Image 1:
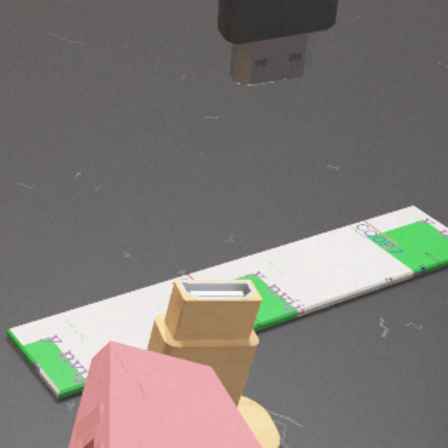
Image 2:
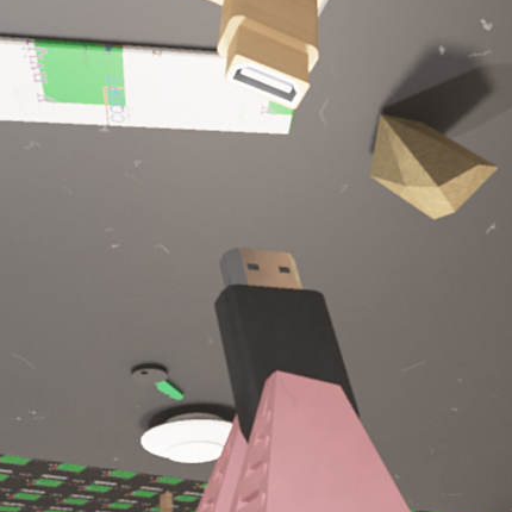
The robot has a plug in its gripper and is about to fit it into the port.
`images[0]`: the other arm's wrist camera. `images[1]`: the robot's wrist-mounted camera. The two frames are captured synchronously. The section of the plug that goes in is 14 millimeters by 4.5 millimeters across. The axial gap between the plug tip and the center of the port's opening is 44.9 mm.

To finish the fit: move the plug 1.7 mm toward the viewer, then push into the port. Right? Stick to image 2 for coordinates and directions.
No. Swing the plug's rear end 14 degrees to the left, pivoting on its tip. Then make that move, and slide it straight in.
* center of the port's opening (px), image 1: (218, 289)
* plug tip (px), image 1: (271, 75)
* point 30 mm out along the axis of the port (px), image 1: (256, 155)
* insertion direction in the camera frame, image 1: [-0.15, 0.79, 0.59]
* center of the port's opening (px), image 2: (266, 82)
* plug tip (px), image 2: (259, 256)
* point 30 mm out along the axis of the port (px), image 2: (261, 188)
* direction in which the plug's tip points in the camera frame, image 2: [-0.22, -0.85, 0.47]
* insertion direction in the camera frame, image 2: [0.02, -0.86, 0.51]
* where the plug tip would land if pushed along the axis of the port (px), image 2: (267, 89)
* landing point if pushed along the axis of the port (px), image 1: (212, 285)
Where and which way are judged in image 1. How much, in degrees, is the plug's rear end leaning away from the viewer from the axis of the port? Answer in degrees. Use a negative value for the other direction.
-10
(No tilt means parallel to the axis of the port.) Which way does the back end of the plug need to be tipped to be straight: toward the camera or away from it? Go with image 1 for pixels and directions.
The back end needs to be tipped away from the camera.
